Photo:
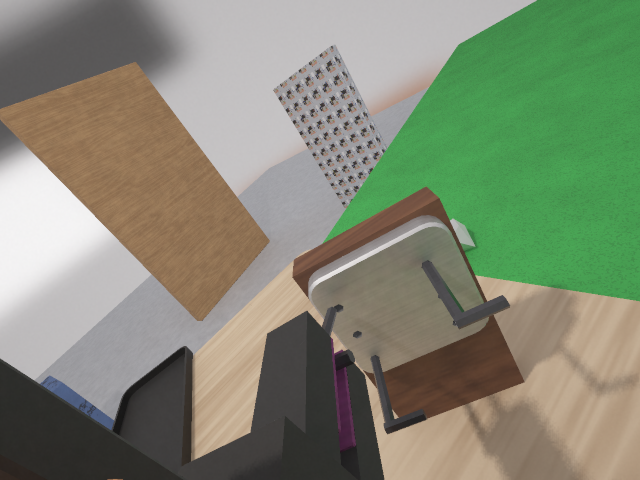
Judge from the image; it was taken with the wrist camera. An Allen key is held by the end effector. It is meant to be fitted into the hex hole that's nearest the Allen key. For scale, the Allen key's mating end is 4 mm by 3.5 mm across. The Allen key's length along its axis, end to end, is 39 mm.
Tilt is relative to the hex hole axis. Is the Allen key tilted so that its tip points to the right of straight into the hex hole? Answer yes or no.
yes

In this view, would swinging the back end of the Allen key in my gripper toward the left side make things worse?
Yes

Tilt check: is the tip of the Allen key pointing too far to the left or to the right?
right

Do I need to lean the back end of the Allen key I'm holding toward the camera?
No.

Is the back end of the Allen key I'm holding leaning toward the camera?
Yes.

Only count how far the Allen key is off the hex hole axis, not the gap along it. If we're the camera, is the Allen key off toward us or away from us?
toward us

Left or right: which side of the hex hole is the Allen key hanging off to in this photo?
left
